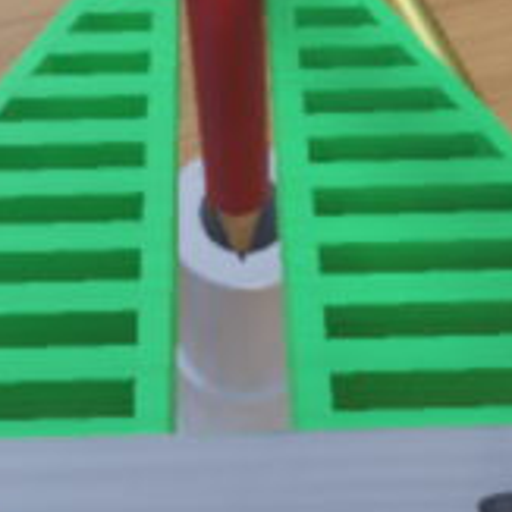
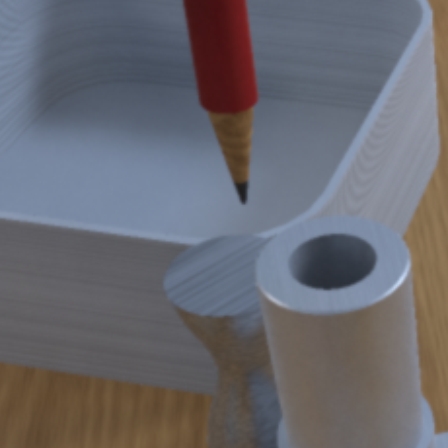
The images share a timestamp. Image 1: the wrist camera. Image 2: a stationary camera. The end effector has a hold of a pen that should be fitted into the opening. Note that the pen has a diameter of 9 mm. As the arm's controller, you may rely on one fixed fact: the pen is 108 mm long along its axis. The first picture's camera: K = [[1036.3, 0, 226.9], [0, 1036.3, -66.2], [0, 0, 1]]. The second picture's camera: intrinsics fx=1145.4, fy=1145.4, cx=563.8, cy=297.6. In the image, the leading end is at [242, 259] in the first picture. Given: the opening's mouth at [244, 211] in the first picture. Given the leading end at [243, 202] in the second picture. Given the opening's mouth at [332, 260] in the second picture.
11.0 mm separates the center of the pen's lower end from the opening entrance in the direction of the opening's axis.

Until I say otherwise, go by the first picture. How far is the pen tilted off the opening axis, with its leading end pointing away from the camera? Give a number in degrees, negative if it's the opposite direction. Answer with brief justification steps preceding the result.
Leading end at [242, 259]
50 mm back along its center line: [227, 44]
If it were straight, that would be at [241, 55]
The difference has a component of 11.0 px further from the camera
At about 6.92 px/mm, that's 11.0 / 6.92 = 1.6 mm
Its upper end leans asin(1.6 / 50) = 2° that way, so its leading end points nearer to the camera
So: -2
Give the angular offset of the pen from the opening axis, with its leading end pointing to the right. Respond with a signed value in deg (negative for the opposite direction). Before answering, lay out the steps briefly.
Leading end at [242, 259]
50 mm back along its center line: [227, 44]
If it were straight, that would be at [241, 55]
The difference has a component of 13.3 px to the left
At about 8.68 px/mm, that's 13.3 / 8.68 = 1.5 mm
Its upper end leans asin(1.5 / 50) = 2° that way, so its leading end points to the right
So: 2
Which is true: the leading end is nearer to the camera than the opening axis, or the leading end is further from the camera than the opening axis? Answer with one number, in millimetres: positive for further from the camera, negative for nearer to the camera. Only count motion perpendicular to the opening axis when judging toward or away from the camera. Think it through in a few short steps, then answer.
The first picture: leading end at [242, 259], opening at [244, 211]
The second picture: leading end at [243, 202], opening at [332, 260]
Let g be the gap along the axis, d the offset away from the first picture's camera, and s the offset to the right in the first picture
s ≈ -0.3 mm
In the first picture it looks -6.9 mm out along the axis: 0.49 g + 0.87 d = -6.9
In the second picture it looks 11.6 mm out along the axis: 0.78 g - 0.21 d - 0.6 s = 11.6
Solving: g = 10.9 mm, d = -14.0 mm
So: -14.0
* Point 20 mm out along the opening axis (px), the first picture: [244, 145]
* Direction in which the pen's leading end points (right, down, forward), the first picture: [0.04, 0.72, 0.70]
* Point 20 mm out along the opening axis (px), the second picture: [319, 166]
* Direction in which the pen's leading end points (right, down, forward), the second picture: [-0.06, 0.76, 0.64]
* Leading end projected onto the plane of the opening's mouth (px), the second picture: [253, 253]
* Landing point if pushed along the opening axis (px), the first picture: [242, 292]
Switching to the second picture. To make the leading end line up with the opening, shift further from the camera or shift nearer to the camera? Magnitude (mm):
Nearer, 5.4 mm
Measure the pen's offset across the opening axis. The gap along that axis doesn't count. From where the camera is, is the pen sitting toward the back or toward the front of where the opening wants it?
back
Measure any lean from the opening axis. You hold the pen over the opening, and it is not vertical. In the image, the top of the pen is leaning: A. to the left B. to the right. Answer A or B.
B
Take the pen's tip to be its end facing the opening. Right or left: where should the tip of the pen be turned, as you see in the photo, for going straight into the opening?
right
